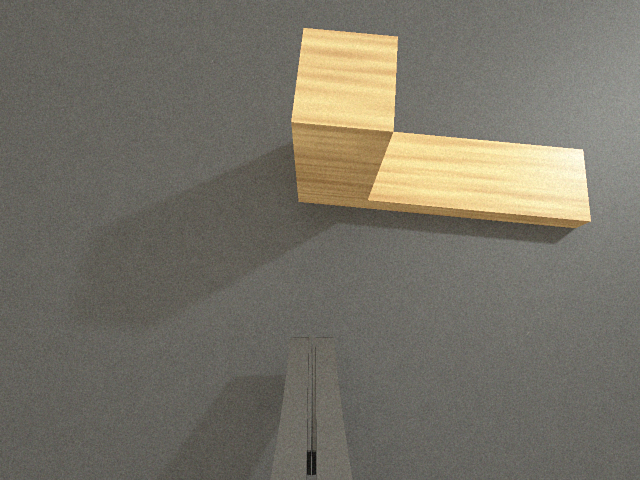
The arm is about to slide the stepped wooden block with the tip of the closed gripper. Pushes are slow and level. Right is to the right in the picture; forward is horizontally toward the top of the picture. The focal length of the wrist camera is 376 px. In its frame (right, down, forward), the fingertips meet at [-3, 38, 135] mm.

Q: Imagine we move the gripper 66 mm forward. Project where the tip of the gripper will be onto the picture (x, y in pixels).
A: [312, 179]

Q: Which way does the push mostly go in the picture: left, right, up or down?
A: up

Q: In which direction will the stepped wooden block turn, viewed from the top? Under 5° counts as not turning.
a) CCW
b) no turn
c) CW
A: c

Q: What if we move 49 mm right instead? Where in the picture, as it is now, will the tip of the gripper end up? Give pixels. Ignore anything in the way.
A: [447, 346]
